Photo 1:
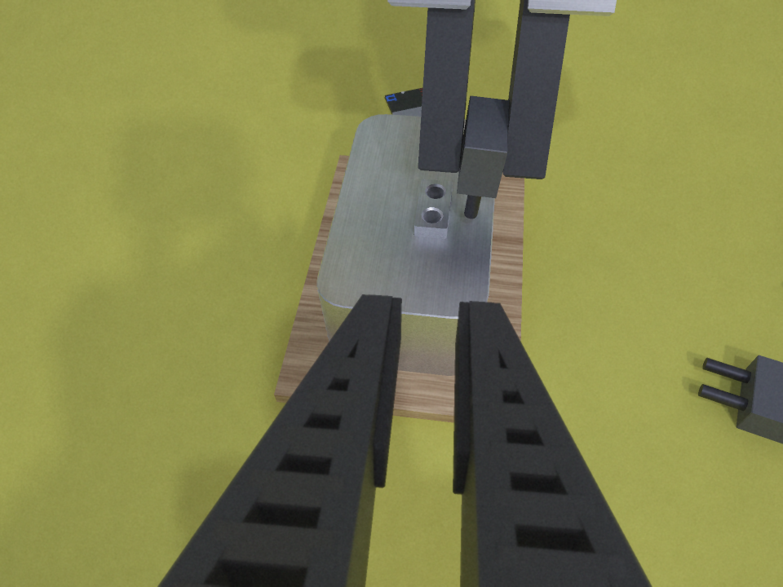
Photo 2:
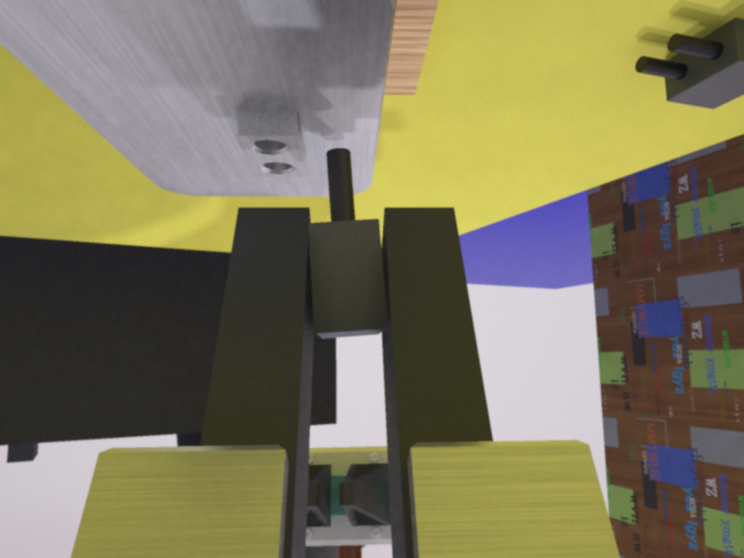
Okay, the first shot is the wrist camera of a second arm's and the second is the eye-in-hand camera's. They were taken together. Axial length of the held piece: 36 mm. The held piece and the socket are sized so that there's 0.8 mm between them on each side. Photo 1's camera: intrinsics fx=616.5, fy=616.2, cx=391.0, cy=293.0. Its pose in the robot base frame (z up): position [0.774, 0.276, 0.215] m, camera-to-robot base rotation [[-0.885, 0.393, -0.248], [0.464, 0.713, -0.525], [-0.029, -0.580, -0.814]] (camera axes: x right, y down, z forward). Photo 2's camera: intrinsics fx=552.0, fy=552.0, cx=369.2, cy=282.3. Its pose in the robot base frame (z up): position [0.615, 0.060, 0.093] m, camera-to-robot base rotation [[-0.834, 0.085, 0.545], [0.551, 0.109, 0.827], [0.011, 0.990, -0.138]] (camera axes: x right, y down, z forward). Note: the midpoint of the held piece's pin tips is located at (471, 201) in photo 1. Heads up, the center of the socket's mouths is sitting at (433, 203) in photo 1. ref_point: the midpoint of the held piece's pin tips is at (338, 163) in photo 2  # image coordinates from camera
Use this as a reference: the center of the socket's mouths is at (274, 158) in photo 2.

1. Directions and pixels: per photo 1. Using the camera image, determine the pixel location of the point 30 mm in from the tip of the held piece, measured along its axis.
(485, 136)
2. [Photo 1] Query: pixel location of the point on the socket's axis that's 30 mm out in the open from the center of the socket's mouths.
(436, 138)
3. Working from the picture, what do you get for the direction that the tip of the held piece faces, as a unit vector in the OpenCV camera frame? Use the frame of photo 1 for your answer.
[-0.03, 0.57, 0.82]
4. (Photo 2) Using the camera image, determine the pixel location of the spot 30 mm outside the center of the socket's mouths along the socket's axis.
(272, 301)
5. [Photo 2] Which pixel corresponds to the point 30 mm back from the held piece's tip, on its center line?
(348, 306)
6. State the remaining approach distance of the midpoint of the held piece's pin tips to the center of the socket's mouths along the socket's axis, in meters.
0.0013 m
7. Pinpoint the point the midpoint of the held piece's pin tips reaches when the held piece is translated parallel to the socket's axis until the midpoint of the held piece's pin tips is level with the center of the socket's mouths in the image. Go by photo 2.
(338, 157)
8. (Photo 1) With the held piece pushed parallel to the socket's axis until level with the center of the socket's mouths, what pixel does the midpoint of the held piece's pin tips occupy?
(471, 204)
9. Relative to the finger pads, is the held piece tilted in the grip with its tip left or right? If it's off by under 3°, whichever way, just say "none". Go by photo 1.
left
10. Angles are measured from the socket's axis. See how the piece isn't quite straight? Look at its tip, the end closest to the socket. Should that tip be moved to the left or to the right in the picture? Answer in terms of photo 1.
Right
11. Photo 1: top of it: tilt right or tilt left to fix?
left
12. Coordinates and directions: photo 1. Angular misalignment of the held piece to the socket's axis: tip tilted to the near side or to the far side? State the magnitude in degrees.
far side, 0.3°
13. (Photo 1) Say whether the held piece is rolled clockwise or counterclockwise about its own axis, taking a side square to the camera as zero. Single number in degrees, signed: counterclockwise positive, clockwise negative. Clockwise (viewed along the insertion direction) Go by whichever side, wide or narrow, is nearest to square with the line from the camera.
4.7
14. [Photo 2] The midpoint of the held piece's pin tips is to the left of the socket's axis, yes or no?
no
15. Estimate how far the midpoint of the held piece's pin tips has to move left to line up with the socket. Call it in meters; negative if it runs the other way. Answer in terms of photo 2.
0.0134
